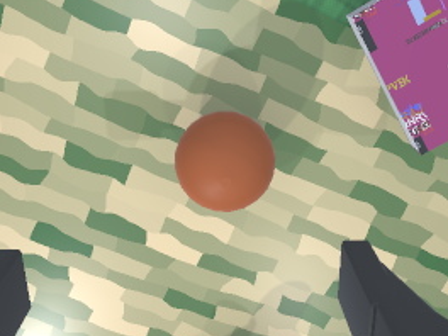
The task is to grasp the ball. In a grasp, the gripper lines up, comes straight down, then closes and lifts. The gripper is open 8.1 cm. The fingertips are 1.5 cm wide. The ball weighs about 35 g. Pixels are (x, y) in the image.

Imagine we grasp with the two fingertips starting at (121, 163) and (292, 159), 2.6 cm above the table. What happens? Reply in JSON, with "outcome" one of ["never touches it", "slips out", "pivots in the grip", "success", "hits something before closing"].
{"outcome": "success"}
